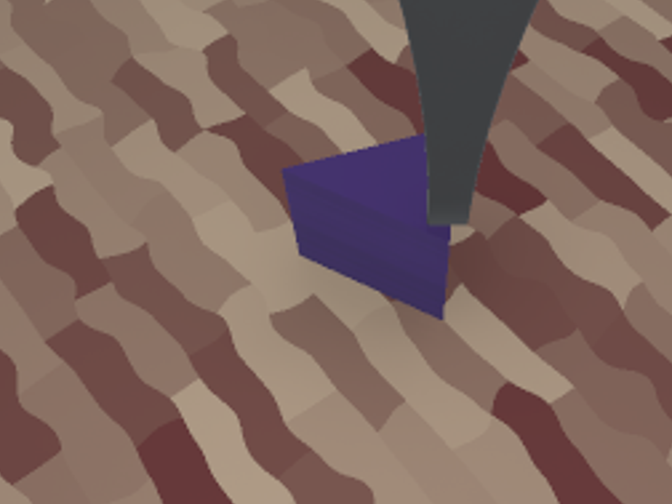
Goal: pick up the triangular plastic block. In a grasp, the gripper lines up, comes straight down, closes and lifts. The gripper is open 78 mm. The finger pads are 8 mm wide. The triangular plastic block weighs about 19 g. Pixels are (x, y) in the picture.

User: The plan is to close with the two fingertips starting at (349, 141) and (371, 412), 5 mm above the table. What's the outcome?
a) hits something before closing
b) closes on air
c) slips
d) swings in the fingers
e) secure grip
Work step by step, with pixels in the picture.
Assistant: Way in: clear.
The fingers overlap it by 30 mm from their tips.
Width at the pads: 16 mm
Once gripped, the pads press on it about 25° from head-on.
Weight: about 19 g
Center of mass: (397, 222), 10 mm horizontally from the middle of where it's gripped
The pads can hold that.
Answer: e
